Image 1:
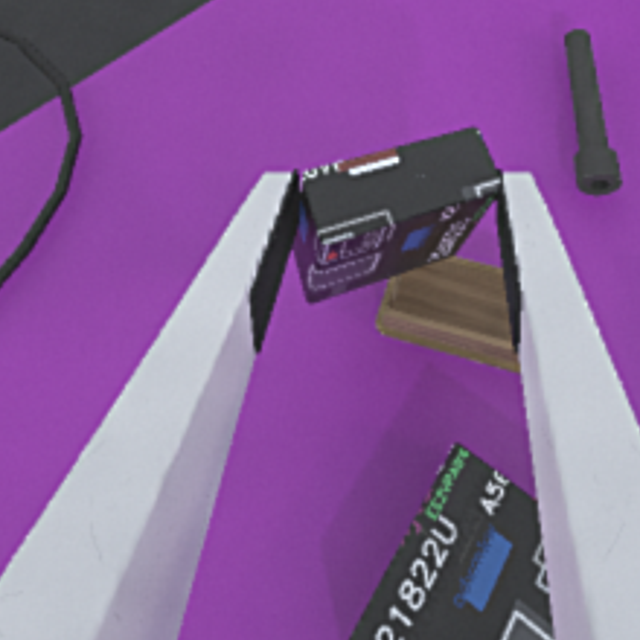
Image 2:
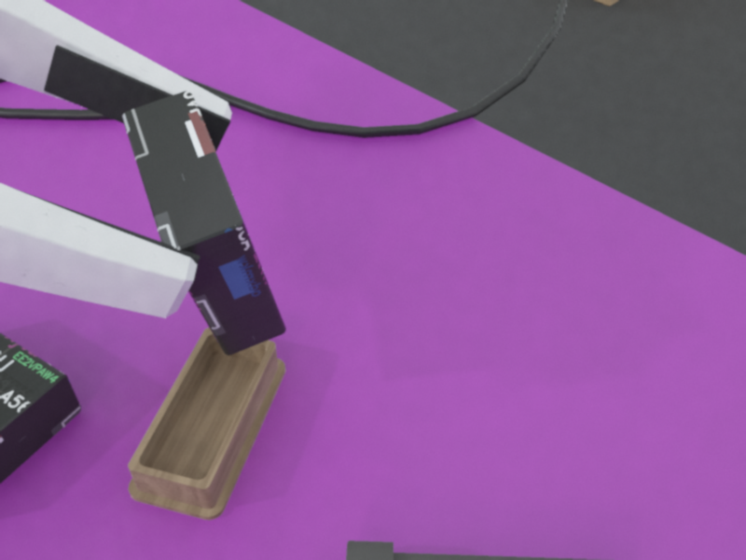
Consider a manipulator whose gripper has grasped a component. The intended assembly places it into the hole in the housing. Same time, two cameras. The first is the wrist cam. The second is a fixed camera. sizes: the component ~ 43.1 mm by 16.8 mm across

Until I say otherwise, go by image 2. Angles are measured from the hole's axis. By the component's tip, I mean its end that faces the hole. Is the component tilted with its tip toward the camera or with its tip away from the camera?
It's tilted 11° with its tip away from the camera.

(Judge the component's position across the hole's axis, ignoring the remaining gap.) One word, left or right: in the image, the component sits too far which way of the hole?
right

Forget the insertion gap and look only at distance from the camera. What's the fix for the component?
Move it toward the camera.

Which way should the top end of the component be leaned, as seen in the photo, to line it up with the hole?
Right

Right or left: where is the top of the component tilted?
left

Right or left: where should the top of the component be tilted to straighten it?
right

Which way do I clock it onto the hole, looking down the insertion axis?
Clockwise

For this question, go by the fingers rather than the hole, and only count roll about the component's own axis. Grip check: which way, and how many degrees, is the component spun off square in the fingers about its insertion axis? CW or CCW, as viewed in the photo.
CCW 21°
